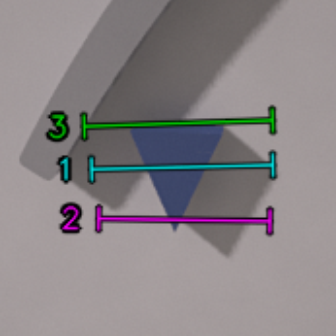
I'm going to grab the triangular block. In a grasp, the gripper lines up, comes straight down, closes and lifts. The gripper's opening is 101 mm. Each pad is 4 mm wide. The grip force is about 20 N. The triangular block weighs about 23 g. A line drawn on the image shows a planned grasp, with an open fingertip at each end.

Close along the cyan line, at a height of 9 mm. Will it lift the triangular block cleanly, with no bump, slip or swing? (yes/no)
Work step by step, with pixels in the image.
Open fingertips: [91, 169] and [272, 165]
Way in: clear.
The fingers overlap it by 9 mm from their tips.
Width at the pads: 31 mm
Once gripped, the pads press on it about 20° from head-on.
Weight: about 23 g
Center of mass: [177, 162], 2 mm horizontally from the middle of where it's gripped
The pads can hold that.
Answer: yes
